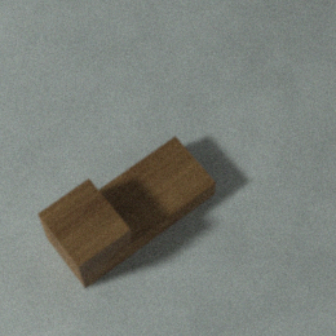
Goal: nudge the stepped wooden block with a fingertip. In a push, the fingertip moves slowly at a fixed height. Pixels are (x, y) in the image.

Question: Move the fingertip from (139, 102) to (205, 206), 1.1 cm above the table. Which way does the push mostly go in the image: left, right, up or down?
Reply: down

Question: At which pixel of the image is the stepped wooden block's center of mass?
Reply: (117, 216)

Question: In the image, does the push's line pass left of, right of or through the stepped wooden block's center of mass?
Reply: Right of it

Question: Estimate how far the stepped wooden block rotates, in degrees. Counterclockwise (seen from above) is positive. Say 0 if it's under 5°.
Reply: -42
